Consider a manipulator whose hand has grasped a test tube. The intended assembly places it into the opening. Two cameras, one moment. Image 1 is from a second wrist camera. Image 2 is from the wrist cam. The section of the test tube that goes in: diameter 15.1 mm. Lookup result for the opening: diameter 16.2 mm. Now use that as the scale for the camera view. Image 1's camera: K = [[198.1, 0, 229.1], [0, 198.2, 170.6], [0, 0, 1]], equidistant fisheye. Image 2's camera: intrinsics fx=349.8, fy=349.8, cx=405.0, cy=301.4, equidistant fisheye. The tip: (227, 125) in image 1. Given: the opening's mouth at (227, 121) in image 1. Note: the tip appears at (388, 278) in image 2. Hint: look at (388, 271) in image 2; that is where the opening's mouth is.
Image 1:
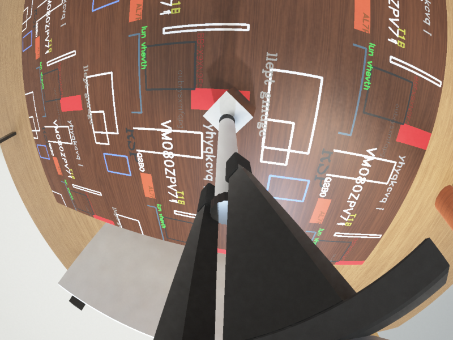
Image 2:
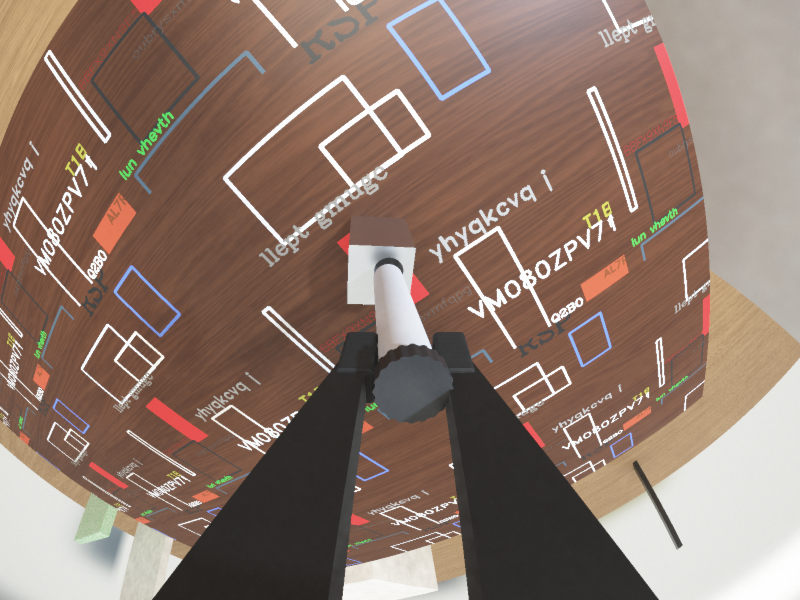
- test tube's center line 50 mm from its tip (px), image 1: (227, 153)
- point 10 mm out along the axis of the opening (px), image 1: (225, 124)
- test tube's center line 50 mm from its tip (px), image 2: (395, 310)
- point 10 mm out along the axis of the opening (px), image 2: (390, 279)
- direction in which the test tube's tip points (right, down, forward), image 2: [-0.10, -0.31, 0.95]
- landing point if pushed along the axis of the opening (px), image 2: (386, 268)
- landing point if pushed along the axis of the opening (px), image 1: (229, 122)
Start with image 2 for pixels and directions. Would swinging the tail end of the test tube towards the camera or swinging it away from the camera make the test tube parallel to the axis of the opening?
away
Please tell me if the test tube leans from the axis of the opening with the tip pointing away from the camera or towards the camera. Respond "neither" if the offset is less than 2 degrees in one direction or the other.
away
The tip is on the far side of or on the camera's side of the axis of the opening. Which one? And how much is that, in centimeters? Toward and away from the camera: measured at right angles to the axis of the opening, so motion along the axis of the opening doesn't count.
camera's side, 0.2 cm
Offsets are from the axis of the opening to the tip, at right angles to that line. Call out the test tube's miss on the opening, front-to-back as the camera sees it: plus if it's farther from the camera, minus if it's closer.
-2 mm
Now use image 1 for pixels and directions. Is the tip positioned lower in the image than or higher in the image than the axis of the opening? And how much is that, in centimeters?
0.0 cm
